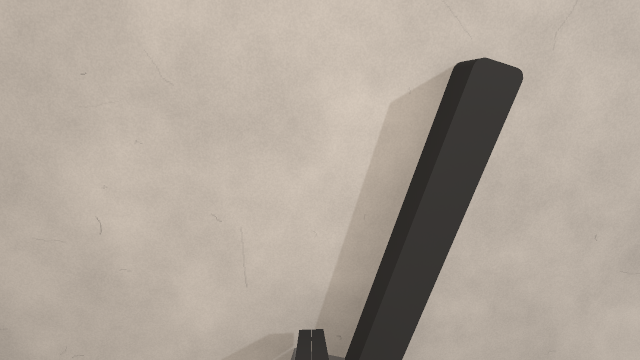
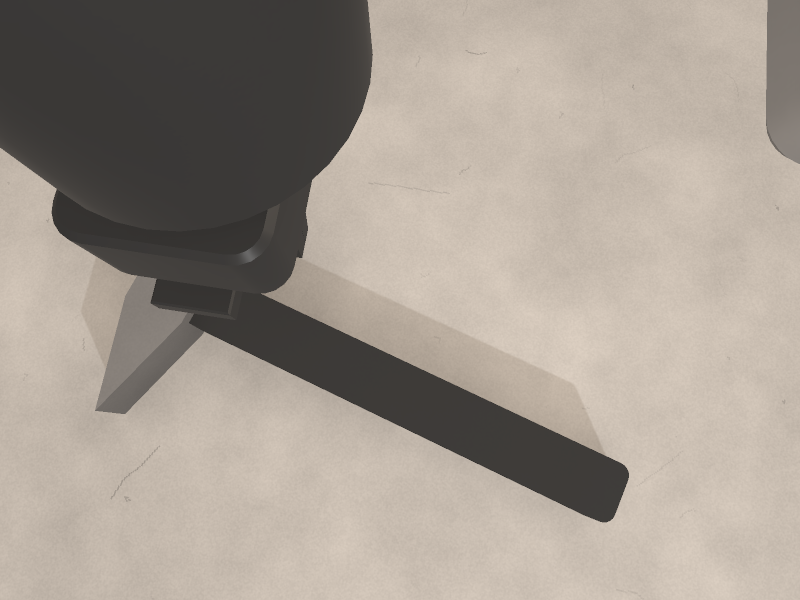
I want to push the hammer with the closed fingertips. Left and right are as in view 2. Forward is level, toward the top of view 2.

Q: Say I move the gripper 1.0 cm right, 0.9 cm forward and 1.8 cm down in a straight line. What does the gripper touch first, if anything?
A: The table
